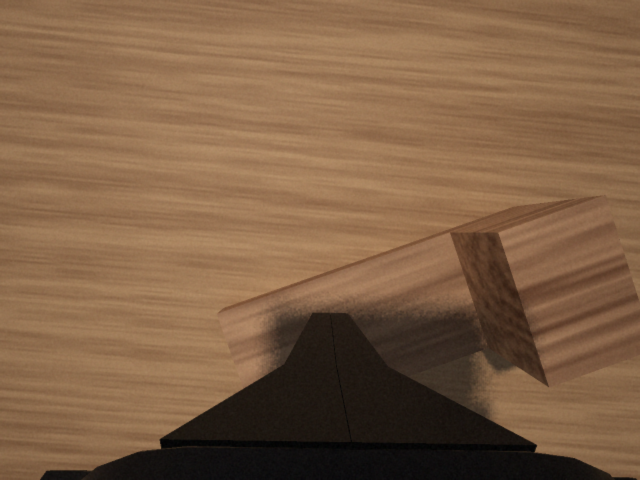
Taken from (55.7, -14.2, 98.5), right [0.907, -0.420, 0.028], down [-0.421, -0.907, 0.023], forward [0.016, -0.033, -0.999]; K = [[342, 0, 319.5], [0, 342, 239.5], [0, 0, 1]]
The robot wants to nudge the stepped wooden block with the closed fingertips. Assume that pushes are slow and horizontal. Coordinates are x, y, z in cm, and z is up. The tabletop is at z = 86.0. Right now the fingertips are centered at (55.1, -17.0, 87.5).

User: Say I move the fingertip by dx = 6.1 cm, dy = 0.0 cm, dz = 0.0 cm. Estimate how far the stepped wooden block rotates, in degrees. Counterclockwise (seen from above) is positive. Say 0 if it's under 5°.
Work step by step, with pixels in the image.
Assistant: The push goes from (329, 317) to (497, 239).
In the image, it goes mostly right.
The center of mass is at (452, 300).
The push's line passes above the center of mass.
Pushing right, above the center of mass, turns it clockwise.
Answer: -6

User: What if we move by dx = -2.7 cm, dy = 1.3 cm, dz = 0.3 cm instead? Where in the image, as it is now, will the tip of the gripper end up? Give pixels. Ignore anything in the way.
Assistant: (234, 318)

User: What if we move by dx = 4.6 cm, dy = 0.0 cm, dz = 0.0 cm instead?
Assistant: (458, 256)

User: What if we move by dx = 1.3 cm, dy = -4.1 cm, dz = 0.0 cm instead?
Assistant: (418, 410)
